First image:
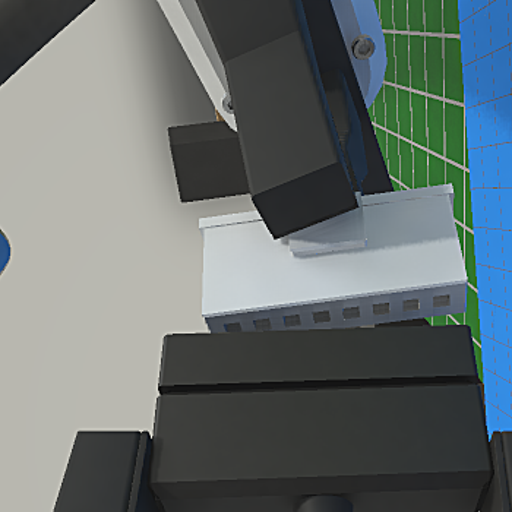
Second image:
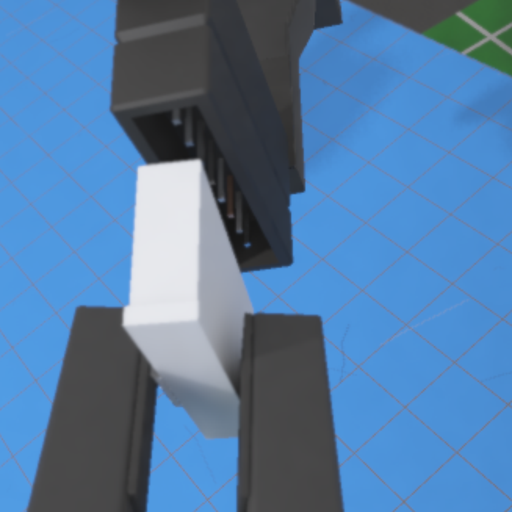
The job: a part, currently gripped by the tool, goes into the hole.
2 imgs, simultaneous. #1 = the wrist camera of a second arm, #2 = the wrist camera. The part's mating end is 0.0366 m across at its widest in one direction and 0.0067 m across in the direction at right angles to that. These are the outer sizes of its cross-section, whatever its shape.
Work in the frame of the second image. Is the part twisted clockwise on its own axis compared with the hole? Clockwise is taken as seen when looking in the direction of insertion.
yes

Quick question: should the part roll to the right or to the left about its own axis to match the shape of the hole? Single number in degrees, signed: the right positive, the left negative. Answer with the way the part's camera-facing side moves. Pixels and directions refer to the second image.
-6

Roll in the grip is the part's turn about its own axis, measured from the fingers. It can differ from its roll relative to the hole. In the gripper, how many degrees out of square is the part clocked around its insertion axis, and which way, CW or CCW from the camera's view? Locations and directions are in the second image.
12° CCW

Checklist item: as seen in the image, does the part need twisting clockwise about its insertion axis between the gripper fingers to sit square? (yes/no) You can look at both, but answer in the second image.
Yes

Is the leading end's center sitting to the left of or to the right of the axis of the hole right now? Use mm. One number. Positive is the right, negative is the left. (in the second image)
-1.5

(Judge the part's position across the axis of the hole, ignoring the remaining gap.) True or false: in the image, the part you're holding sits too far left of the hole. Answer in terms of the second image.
True

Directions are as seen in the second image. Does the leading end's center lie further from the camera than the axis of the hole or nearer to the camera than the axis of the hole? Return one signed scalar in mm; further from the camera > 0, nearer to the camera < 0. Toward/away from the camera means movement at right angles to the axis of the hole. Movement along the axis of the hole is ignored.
+3.3

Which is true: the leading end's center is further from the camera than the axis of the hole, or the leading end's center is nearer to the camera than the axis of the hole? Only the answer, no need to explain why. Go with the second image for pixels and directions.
further

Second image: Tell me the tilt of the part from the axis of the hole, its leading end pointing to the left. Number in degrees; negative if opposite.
-1

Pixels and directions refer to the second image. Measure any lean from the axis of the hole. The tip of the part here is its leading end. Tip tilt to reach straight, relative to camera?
2° toward the camera.

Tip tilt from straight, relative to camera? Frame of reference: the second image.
2° away from the camera.
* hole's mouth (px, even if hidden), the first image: [318, 353]
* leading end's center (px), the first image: [336, 315]
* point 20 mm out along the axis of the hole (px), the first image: [316, 249]
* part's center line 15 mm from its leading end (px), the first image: [329, 238]
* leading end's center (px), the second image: [205, 247]
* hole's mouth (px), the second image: [216, 201]
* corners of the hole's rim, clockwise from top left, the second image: [130, 117], [197, 104], [279, 263], [230, 269]
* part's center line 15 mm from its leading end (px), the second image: [203, 358]
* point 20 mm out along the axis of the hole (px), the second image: [217, 352]
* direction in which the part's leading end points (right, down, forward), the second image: [-0.01, -0.90, 0.43]
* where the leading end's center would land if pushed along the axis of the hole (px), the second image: [205, 215]
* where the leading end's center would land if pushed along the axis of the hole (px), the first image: [337, 341]
